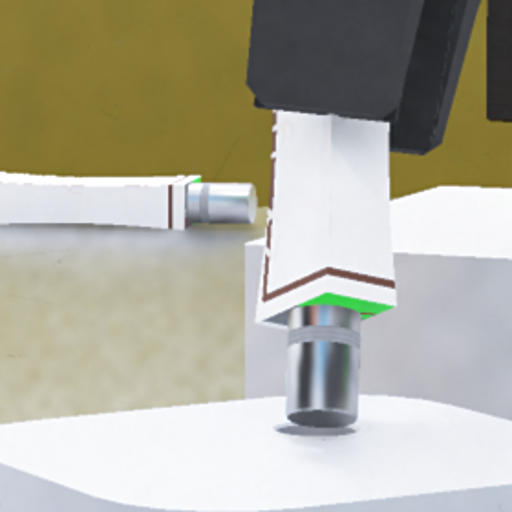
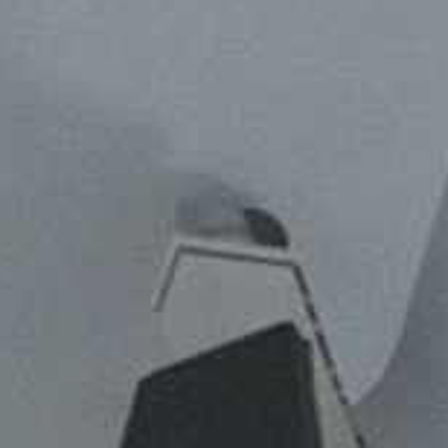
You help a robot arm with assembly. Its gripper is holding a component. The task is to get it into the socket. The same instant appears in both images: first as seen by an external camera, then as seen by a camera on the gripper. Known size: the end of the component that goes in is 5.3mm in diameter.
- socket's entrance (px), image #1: (316, 428)
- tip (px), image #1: (321, 419)
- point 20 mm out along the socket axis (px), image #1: (316, 164)
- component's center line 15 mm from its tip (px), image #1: (327, 226)
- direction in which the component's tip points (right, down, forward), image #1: [-0.08, 0.95, -0.30]
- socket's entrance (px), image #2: (249, 246)
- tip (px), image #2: (208, 214)
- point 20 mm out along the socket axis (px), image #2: (229, 328)
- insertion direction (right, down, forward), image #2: [0.06, -0.12, 0.99]
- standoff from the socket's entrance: 1.5 mm
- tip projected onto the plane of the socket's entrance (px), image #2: (209, 209)
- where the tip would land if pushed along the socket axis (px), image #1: (321, 438)
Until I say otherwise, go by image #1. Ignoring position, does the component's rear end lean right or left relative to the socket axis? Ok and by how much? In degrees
2° right
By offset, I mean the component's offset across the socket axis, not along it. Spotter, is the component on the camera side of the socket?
Yes
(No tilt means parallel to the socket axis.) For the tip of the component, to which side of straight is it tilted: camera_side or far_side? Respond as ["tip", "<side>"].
["tip", "camera_side"]
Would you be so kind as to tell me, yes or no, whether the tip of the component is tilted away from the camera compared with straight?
No
